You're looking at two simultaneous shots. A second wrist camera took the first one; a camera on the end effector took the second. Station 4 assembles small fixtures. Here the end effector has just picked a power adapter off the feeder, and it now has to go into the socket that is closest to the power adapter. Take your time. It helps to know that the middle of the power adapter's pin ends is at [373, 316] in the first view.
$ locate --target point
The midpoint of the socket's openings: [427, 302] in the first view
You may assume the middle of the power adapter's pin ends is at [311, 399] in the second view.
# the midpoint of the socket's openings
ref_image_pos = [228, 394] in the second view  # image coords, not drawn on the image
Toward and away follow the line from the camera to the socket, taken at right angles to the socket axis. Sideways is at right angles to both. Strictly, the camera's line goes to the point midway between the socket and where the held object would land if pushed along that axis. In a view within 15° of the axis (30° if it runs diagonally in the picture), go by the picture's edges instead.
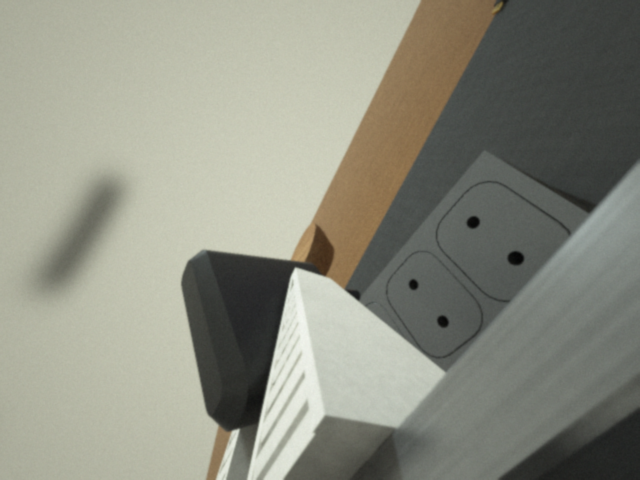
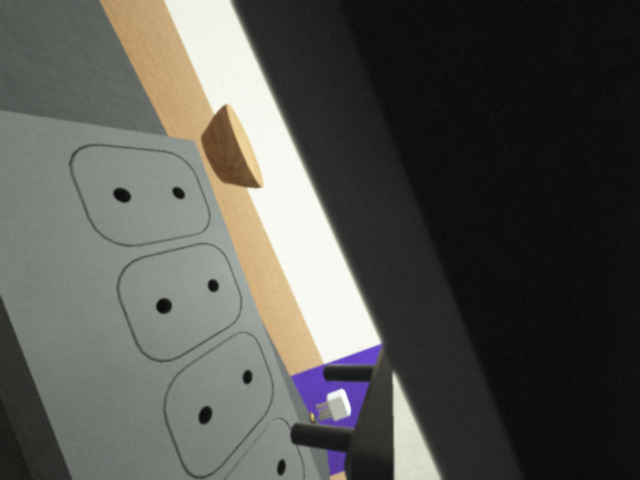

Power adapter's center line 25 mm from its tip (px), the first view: [315, 318]
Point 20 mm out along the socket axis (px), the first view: [397, 304]
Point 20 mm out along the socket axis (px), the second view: [272, 392]
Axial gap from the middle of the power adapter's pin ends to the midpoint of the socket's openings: 36.6 mm
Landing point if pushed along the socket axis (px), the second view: [220, 401]
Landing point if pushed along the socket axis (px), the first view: [432, 309]
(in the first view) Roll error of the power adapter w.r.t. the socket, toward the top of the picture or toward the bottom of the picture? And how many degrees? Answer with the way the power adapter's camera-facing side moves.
8.5° up
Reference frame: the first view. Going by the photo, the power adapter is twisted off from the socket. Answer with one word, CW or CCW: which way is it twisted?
CCW
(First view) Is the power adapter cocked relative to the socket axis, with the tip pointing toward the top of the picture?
No
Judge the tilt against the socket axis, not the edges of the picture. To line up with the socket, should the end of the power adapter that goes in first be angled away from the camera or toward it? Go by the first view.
toward
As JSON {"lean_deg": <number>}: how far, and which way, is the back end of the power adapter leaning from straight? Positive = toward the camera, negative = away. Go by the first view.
{"lean_deg": 3.5}
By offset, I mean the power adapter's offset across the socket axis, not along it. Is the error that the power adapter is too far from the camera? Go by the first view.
No
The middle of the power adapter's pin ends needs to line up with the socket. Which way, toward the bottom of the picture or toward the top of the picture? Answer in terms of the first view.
Up
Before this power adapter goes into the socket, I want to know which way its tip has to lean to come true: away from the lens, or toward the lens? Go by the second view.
Away from the lens
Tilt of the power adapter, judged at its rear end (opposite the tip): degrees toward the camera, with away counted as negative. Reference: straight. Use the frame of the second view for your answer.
-2.7°
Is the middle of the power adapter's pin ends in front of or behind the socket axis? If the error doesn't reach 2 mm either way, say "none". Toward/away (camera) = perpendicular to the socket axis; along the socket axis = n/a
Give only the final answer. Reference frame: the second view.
In front
